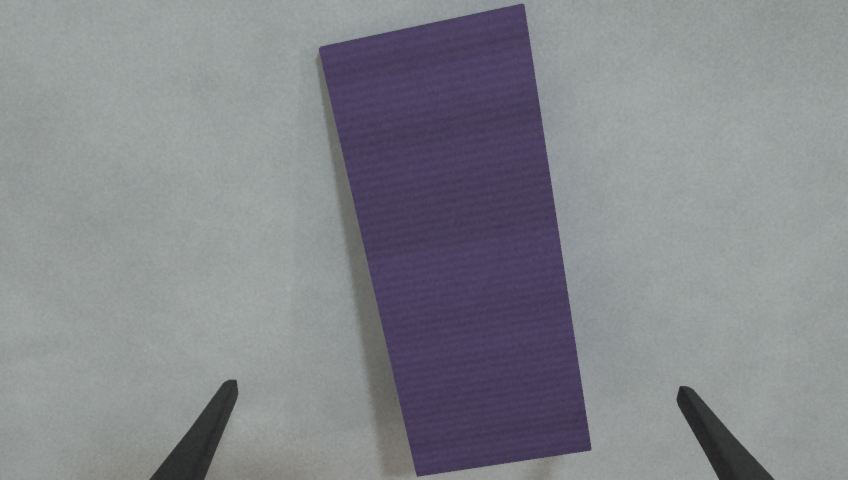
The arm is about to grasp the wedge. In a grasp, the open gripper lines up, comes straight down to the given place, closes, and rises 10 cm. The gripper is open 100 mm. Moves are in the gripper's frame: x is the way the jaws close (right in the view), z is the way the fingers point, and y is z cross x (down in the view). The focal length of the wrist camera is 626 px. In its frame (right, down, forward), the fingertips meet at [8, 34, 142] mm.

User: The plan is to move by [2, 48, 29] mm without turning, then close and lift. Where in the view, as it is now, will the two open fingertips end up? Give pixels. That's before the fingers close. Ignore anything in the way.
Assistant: [285, 453] and [616, 457]

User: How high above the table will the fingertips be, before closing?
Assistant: 8 mm

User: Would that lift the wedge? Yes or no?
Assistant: No
